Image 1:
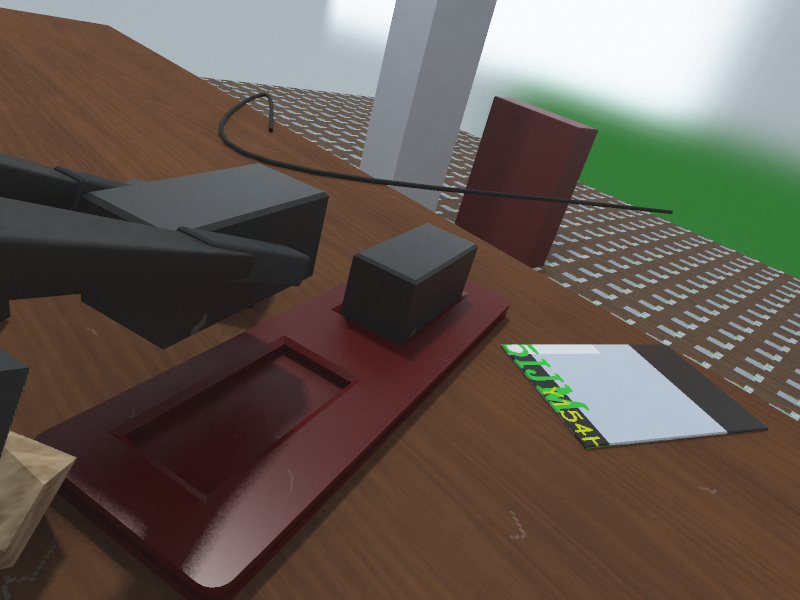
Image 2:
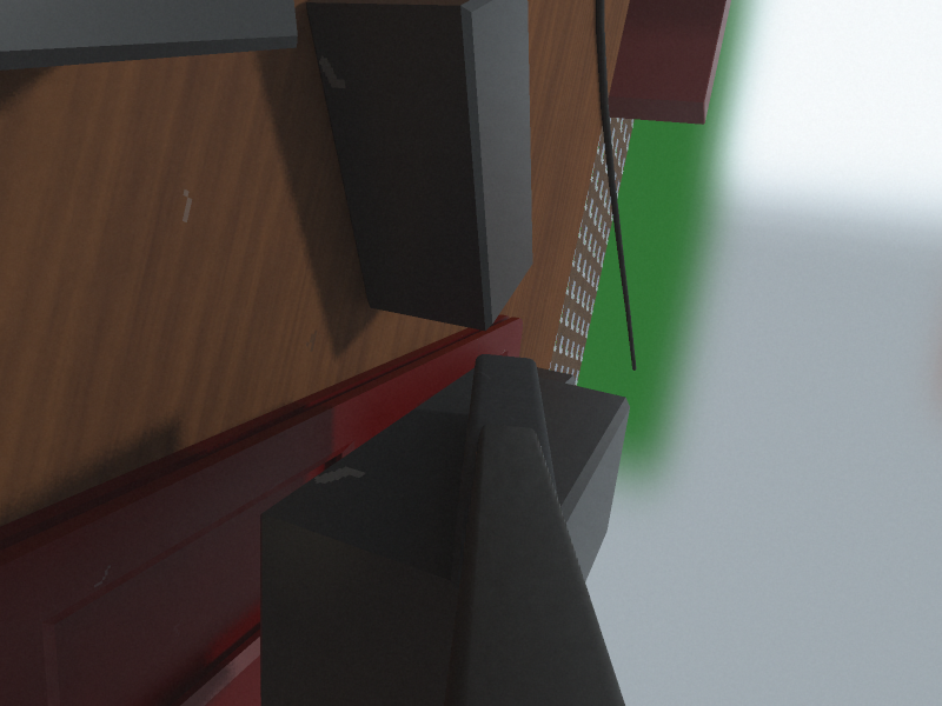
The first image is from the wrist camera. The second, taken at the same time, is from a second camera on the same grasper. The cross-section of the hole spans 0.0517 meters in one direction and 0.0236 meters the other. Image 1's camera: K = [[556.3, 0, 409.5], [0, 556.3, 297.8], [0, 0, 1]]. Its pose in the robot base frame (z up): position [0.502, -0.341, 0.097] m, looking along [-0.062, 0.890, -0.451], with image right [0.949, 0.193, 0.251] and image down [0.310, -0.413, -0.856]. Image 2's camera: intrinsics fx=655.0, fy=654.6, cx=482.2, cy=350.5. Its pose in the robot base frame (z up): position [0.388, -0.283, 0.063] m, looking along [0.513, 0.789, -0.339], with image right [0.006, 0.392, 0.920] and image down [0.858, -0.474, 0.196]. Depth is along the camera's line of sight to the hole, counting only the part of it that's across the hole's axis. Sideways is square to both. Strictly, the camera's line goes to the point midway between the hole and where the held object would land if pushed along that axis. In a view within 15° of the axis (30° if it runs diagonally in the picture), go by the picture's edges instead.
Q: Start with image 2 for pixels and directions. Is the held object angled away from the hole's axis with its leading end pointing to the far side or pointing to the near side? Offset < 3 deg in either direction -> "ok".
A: ok
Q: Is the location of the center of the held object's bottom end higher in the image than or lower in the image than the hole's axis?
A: Higher
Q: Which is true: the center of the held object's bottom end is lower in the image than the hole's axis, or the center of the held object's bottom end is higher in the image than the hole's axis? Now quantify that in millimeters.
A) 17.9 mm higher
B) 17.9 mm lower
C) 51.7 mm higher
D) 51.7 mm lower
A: A
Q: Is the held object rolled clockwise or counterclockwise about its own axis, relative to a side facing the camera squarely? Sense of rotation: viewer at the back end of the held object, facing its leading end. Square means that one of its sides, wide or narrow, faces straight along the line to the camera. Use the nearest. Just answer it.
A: Counterclockwise
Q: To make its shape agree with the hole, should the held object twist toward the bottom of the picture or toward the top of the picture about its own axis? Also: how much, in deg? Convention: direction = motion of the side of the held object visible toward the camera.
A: Up, 3 deg
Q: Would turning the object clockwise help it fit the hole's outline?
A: Yes.
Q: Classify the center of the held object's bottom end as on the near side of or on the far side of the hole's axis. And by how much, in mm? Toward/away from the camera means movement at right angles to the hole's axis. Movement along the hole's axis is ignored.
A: Near side, 9.0 mm
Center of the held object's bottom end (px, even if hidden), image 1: [212, 290]
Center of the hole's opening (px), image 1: [253, 401]
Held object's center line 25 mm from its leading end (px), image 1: [223, 192]
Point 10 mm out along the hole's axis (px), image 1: [258, 368]
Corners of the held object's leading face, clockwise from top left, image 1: [88, 305], [246, 248], [306, 278], [163, 349]
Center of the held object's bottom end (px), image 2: [389, 496]
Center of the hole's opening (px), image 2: [240, 592]
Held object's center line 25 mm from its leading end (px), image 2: [576, 556]
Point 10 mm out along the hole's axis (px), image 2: [298, 616]
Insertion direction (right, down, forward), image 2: [-0.92, -0.20, 0.34]
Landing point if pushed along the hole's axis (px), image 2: [262, 456]
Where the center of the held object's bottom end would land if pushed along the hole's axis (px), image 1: [205, 358]
